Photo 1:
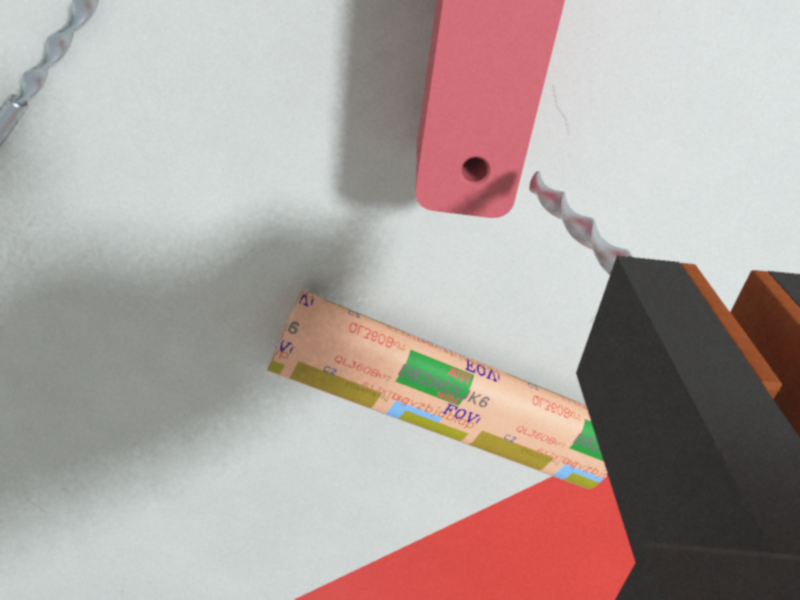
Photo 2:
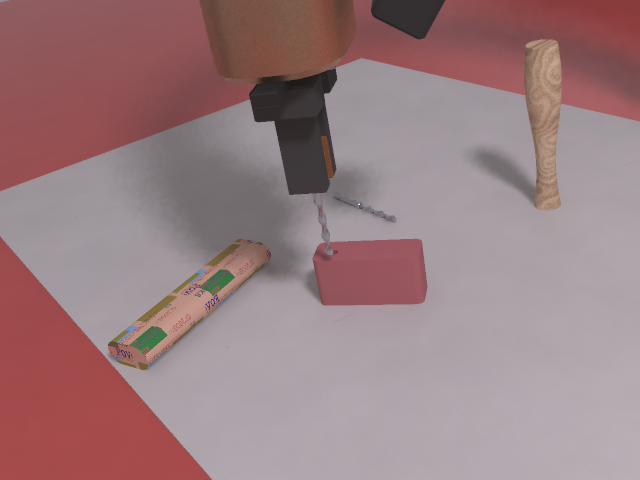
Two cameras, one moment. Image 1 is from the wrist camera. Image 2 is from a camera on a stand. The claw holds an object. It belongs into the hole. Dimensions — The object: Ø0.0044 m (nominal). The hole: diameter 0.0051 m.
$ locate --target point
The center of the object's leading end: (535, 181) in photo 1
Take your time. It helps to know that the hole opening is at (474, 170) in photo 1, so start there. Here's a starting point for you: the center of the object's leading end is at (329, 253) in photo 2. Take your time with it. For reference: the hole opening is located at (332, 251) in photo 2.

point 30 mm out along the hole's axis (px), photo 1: (488, 246)
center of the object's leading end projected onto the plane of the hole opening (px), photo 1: (530, 170)
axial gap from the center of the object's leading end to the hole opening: 5.3 mm
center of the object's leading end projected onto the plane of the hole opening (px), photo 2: (330, 262)
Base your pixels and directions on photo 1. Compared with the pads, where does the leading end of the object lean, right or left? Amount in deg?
13° left
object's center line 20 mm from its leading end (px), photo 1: (583, 228)
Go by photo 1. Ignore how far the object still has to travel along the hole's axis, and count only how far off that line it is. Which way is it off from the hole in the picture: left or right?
Right
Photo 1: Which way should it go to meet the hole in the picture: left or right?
Left
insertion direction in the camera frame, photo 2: [0.16, 0.86, 0.48]
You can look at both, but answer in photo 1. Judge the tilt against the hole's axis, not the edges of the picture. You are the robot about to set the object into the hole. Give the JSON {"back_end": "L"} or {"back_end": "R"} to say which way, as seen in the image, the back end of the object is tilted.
{"back_end": "R"}
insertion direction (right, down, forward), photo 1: [0.03, -0.57, 0.82]
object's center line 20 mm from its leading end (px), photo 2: (323, 224)
